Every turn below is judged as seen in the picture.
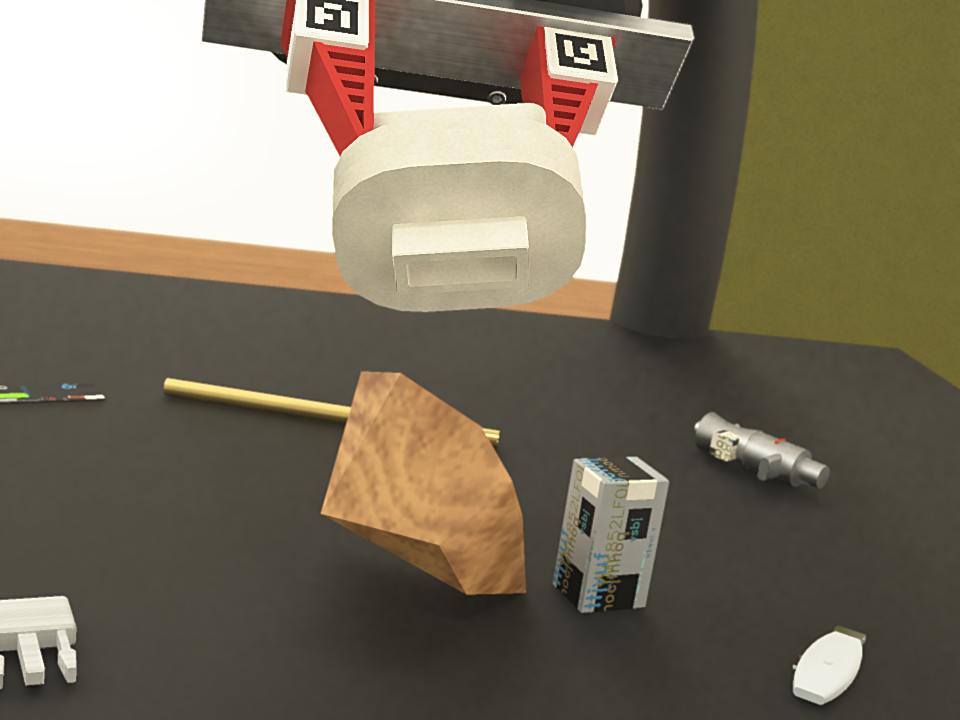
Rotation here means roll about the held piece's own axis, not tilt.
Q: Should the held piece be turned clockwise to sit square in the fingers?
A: Yes
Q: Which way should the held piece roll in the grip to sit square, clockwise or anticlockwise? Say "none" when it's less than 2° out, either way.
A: Clockwise
